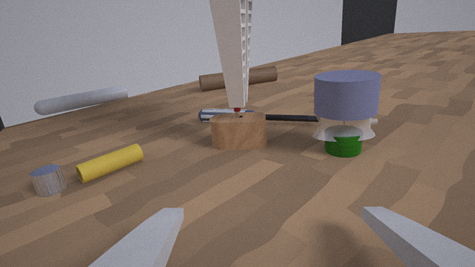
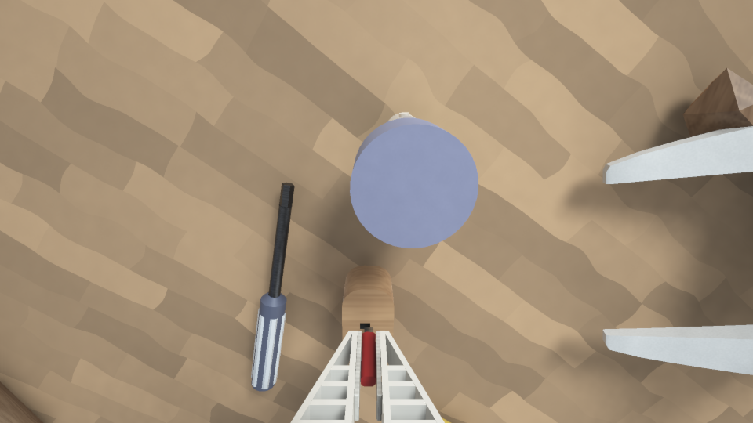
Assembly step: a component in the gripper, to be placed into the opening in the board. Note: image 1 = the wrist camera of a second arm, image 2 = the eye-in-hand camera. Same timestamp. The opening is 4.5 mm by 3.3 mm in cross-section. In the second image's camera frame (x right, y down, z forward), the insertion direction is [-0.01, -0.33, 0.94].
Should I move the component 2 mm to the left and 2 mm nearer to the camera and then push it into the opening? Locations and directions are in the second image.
Not yet. Tilt the component's tail end 2° further from the camera, pivoting on its tip. Then make that move, and guide it straight in.
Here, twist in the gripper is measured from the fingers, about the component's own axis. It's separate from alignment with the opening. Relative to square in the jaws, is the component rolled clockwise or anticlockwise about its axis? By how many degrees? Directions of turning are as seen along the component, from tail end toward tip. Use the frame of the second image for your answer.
Unclear from this view: somewhere between 7° clockwise and 25° anticlockwise. A closer look or another angle would help.
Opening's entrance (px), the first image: (240, 116)
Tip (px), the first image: (237, 116)
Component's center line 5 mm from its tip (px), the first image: (237, 110)
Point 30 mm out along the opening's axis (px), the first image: (236, 77)
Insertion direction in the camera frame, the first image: [0.09, 0.93, 0.37]
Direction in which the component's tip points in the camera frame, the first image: [0.05, 0.92, 0.38]
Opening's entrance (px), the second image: (365, 326)
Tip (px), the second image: (368, 329)
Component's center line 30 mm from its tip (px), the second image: (368, 379)
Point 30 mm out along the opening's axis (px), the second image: (363, 377)
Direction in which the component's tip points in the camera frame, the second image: [-0.01, -0.29, 0.96]
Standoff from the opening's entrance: 0 mm
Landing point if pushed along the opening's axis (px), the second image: (368, 329)
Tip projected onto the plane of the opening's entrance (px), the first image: (237, 117)
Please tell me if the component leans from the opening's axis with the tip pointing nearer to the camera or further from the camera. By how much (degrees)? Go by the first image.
0°
